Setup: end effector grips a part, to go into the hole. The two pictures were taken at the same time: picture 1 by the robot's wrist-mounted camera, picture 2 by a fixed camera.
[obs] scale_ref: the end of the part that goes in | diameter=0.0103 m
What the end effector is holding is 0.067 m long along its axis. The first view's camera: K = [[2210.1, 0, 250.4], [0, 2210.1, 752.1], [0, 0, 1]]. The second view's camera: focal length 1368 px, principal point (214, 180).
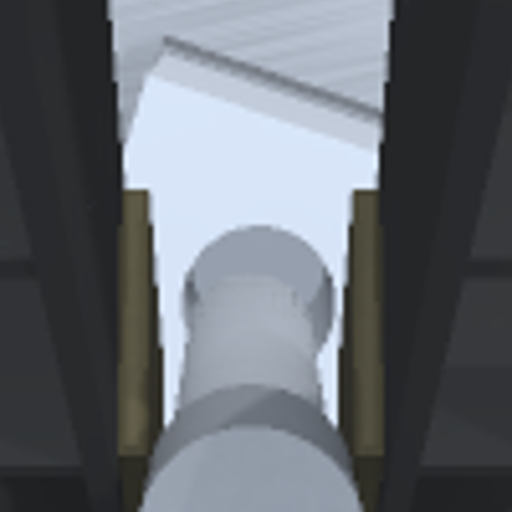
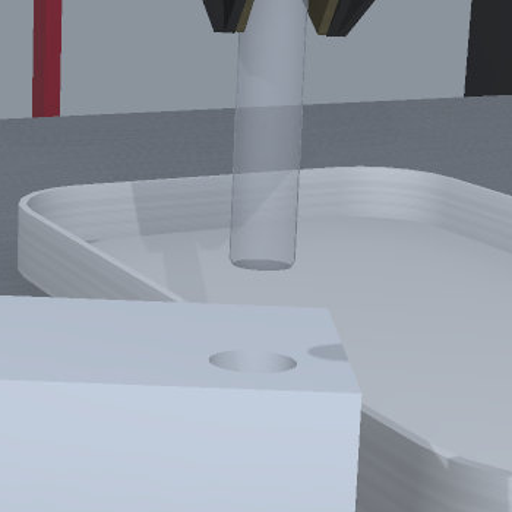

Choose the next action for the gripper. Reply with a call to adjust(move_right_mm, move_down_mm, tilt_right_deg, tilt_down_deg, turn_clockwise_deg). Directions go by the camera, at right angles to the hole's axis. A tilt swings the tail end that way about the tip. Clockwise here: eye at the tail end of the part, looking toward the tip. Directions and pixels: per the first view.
adjust(0.8, -0.1, 0, 0, 0)
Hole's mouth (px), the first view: (258, 304)
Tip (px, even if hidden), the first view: (250, 333)
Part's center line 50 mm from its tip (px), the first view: (250, 468)
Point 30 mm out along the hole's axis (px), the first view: (260, 363)
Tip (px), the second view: (261, 264)
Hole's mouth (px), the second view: (252, 361)
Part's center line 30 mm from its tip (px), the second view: (270, 71)
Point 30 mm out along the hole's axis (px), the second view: (261, 171)
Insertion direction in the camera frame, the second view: [-0.04, 0.99, 0.13]
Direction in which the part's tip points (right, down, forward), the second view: [-0.04, 0.99, 0.13]
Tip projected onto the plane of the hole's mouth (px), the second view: (257, 360)
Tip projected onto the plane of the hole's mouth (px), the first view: (249, 305)
